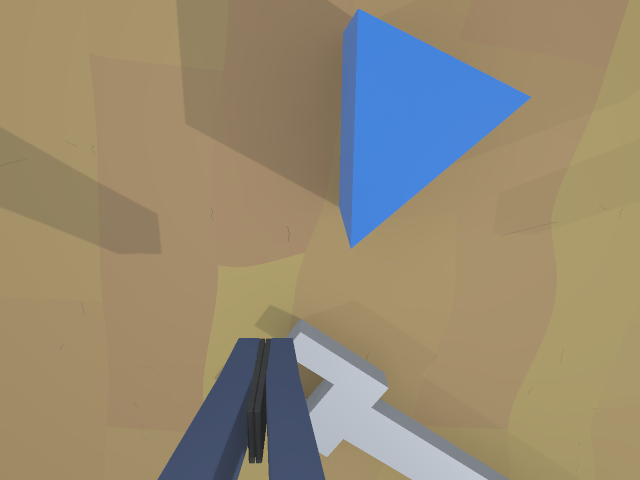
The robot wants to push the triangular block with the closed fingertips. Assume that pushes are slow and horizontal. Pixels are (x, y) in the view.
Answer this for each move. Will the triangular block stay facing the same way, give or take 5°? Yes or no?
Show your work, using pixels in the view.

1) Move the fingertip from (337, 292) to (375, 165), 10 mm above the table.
Center of mass: (395, 119)
Looking along the push, its line passes 1 mm right of the center of mass.
The fingertip meets that side 57° from head-on, so it slides along it, and the force ends up left of the center of mass.
That turns it clockwise.
Answer: No
